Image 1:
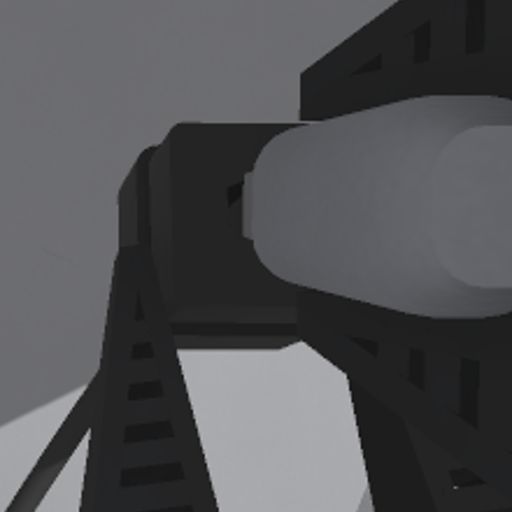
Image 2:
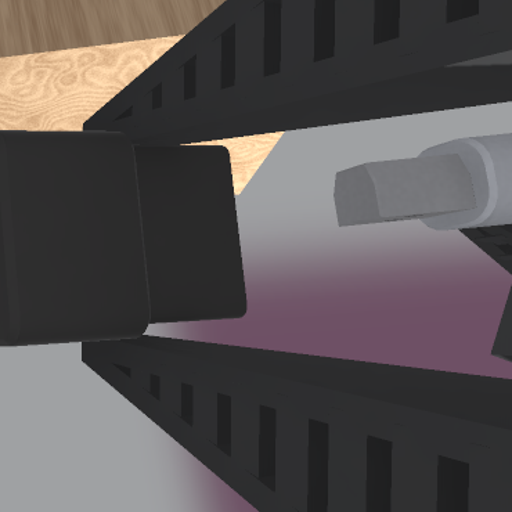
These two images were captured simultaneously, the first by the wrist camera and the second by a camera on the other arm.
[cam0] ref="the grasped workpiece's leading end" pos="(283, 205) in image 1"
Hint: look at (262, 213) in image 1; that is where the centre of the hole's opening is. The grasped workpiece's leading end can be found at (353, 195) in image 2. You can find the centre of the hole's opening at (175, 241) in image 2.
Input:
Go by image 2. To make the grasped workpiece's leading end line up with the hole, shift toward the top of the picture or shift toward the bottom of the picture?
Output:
down

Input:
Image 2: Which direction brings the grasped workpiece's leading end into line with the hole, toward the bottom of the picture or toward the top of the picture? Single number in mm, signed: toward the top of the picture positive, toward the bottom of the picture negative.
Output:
-5.5

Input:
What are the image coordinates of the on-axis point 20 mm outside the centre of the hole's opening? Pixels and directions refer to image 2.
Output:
(303, 237)

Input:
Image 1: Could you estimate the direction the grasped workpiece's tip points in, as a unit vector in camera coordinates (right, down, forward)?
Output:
[0.03, -0.02, 1.00]

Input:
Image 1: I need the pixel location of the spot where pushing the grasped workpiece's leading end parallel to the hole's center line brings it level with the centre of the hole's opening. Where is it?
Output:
(221, 255)

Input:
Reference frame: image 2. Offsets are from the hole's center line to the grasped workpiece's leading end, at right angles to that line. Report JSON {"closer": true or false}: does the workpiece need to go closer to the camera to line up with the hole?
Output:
{"closer": false}

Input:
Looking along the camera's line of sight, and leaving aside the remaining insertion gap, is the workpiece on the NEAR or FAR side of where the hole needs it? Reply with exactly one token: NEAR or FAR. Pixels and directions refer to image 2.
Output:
NEAR

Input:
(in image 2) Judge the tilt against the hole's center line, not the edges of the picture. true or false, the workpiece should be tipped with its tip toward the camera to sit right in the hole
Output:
true

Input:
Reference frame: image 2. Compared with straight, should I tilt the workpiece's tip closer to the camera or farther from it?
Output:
Closer to the camera.

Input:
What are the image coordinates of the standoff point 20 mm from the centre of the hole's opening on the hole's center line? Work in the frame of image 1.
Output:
(319, 165)

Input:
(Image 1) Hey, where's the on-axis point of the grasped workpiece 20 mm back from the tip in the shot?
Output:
(352, 205)

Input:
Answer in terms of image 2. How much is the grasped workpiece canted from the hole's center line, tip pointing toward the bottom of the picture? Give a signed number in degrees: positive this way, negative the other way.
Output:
+4.3

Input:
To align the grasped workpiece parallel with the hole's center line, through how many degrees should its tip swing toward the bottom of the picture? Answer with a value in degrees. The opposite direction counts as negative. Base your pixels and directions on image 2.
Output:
-4.3

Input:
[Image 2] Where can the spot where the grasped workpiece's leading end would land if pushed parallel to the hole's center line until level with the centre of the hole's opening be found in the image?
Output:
(198, 197)

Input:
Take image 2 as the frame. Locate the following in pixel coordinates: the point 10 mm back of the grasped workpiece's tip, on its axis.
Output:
(430, 187)

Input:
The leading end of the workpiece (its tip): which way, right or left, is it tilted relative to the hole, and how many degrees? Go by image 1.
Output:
Right, 2.4°
